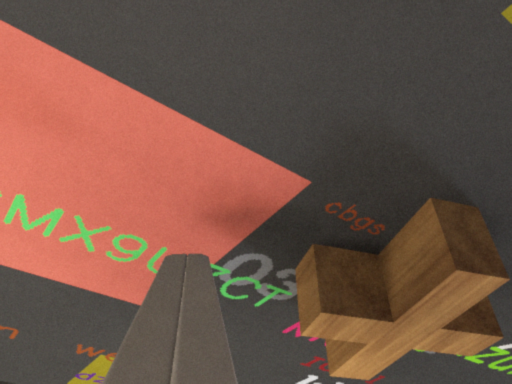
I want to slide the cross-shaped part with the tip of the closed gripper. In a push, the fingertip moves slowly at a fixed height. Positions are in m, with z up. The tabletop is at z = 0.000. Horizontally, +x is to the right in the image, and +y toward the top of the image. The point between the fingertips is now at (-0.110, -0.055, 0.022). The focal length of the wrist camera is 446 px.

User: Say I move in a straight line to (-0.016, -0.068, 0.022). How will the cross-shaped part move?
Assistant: It slides, and turns clockwise by about 30° (seen from above).
